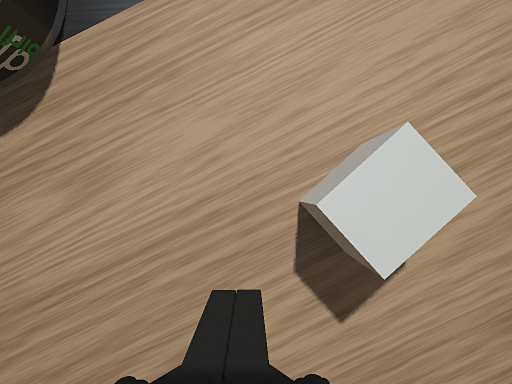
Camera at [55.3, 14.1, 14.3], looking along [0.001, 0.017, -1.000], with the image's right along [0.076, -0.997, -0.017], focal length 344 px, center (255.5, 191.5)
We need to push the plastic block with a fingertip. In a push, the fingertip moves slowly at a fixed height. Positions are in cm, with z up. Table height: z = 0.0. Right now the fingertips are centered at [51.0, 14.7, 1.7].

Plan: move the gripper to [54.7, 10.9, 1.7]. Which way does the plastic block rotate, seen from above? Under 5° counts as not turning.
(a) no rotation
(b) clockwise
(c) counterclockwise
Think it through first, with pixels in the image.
The push goes from [236, 310] to [349, 217].
In the image, it goes mostly right.
The center of mass is at [370, 199]. Projected to the push's height, it's at [366, 198].
The push's line passes through the center of mass.
Pushing right, through the center of mass, slides it with almost no turn.
Answer: a
